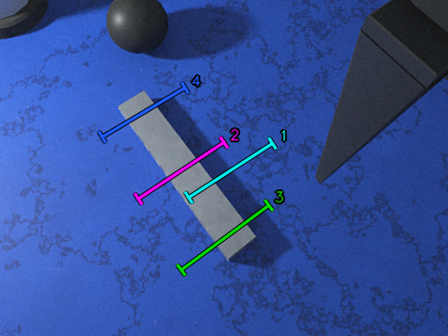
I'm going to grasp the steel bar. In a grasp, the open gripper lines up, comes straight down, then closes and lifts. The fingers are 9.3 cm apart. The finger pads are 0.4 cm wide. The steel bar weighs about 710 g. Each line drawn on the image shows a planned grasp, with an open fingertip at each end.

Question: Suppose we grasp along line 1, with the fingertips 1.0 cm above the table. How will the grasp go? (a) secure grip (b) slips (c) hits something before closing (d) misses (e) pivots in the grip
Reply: c
